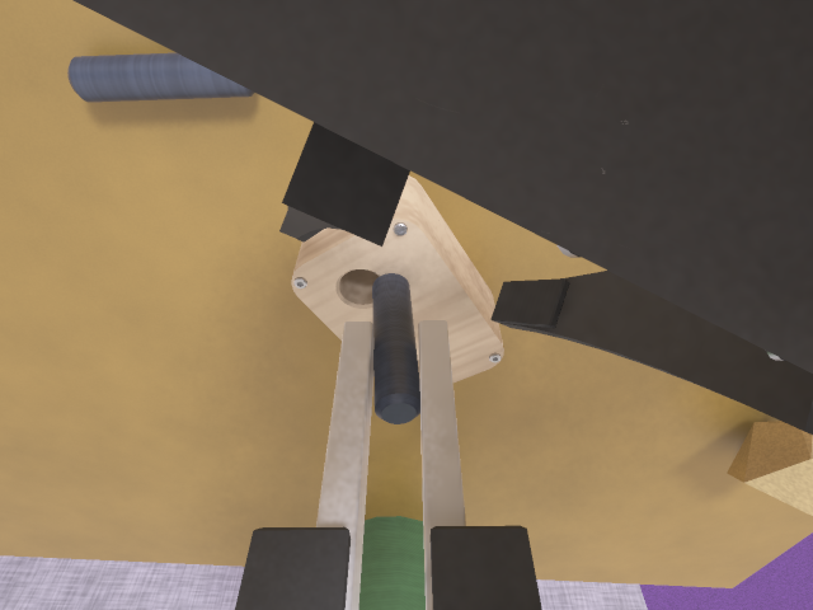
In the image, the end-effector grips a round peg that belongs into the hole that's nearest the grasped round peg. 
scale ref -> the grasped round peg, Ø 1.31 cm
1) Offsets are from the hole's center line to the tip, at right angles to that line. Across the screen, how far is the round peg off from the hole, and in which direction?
10.2 mm to the right
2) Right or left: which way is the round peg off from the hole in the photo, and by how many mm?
Right, 10.2 mm
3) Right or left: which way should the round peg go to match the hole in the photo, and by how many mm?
Left, 10.2 mm
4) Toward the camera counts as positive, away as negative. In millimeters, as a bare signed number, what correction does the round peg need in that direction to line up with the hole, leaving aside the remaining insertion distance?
-3.5
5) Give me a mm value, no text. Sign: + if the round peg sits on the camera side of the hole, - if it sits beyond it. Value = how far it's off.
3.5
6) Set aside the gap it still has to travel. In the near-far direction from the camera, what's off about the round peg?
It's too near the camera.
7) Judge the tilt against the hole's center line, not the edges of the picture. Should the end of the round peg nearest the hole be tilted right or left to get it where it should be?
right
